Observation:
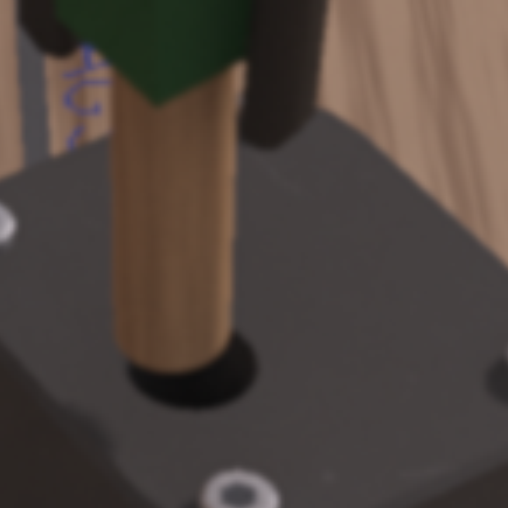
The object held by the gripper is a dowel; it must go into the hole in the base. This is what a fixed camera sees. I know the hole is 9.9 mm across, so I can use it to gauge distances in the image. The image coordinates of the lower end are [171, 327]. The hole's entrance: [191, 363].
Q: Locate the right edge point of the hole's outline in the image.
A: [258, 368]

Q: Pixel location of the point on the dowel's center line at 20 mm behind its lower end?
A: [172, 126]

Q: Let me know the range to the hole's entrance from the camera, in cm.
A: 24.6 cm

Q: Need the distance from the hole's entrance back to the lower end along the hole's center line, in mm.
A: 5.8

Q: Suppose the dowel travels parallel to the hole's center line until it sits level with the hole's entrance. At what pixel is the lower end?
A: [166, 385]

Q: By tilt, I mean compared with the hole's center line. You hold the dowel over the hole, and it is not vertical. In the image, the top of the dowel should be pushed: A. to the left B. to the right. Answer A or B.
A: B

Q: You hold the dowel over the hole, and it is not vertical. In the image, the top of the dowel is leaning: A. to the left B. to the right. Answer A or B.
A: A

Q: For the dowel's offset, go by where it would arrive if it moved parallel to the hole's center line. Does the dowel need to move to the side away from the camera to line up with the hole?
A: Yes

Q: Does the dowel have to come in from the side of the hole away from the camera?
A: No

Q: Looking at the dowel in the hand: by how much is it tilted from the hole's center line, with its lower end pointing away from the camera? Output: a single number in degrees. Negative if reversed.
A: 5

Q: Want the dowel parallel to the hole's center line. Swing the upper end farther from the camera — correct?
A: Yes
